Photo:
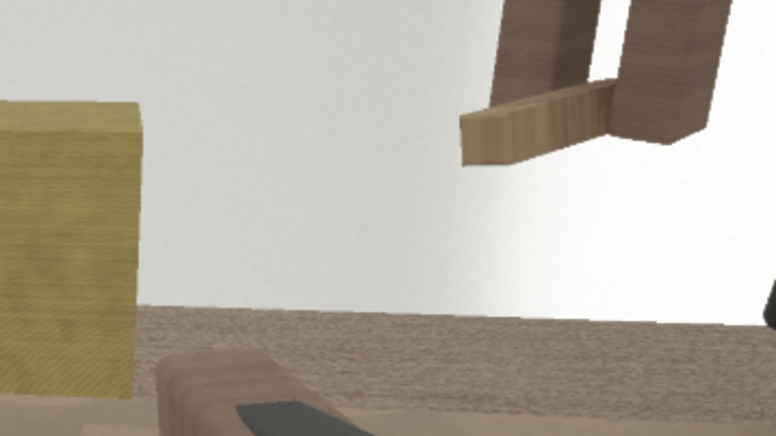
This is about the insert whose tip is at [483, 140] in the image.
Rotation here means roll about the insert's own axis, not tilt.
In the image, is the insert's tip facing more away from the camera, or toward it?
toward
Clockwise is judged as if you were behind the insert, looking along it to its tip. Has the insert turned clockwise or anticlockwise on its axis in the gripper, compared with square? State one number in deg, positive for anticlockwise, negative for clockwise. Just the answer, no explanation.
-12
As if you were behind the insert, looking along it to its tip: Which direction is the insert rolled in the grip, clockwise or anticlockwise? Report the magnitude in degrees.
clockwise, 12°
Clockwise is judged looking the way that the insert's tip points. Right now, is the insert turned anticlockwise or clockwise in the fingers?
clockwise
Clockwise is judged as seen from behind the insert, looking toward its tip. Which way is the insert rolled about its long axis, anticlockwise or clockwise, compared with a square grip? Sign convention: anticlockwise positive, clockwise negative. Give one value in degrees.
-12
